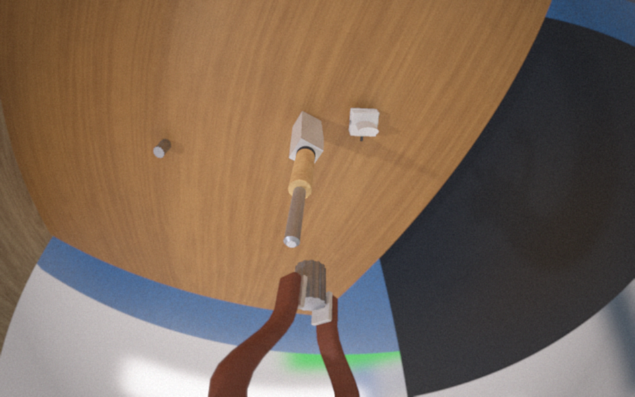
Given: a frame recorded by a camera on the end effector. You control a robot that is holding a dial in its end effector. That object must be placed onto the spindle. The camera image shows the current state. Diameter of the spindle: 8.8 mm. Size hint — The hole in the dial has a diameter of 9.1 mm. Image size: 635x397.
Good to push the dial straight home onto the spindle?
No. Move the dial 11 mm left and 9 mm towards the camera. Then slide it straight on.
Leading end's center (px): [310, 268]
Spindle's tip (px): [291, 244]
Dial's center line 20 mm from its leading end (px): [309, 302]
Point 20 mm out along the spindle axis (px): [286, 276]
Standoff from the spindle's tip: 8 mm
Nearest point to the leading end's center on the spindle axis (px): [289, 256]
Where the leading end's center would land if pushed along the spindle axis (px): [311, 256]
